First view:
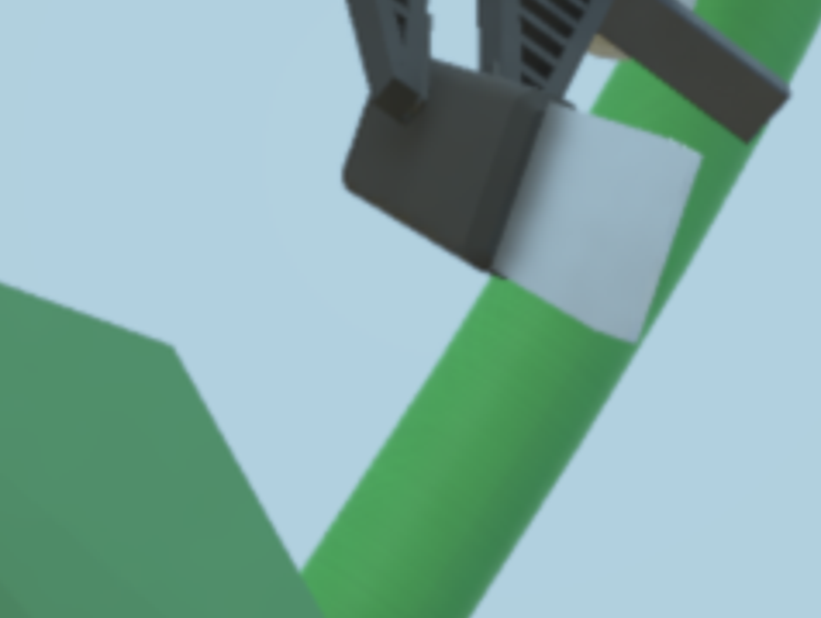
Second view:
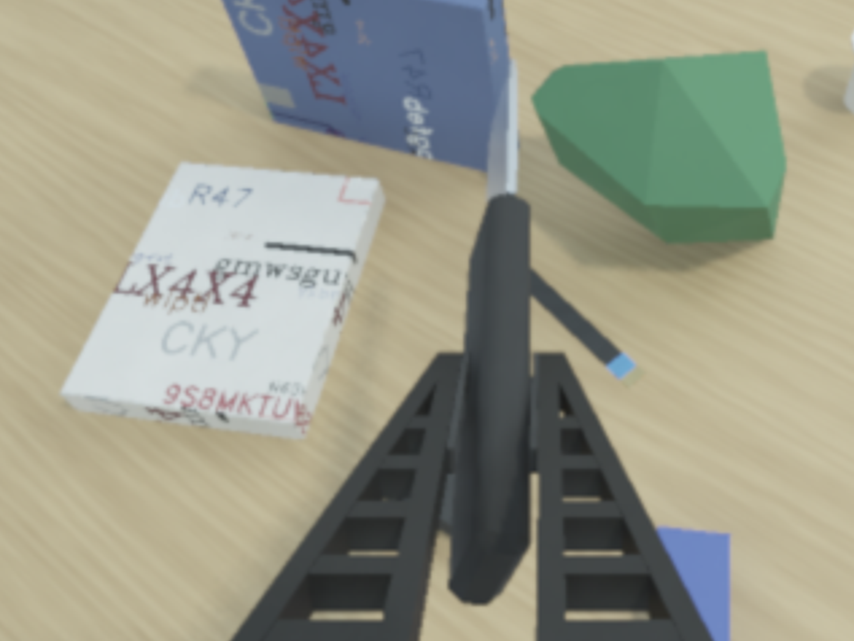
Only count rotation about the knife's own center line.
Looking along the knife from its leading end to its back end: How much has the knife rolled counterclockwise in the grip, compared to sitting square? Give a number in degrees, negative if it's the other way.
16
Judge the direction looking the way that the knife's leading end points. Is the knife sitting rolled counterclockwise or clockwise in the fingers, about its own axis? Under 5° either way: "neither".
clockwise
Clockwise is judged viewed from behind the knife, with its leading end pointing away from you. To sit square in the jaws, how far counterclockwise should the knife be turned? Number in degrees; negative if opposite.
16
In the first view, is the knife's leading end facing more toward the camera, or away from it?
toward
